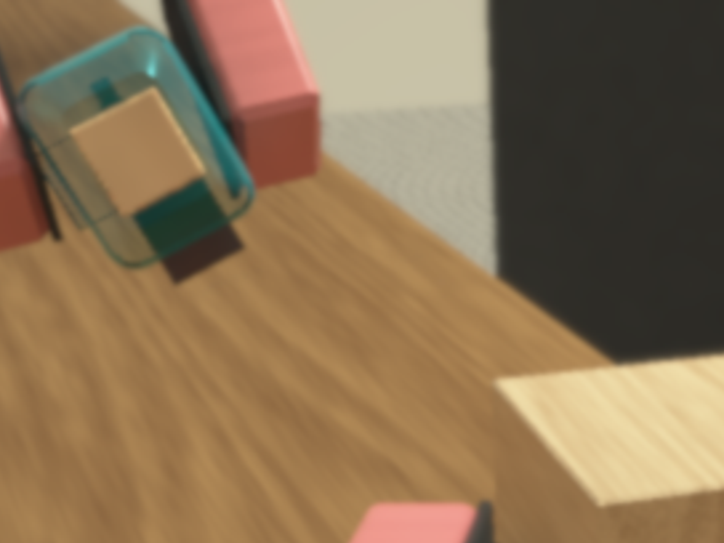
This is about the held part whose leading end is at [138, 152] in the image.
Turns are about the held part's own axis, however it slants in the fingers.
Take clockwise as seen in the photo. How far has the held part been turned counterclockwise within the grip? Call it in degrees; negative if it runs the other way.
14
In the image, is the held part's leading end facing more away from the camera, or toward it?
Toward
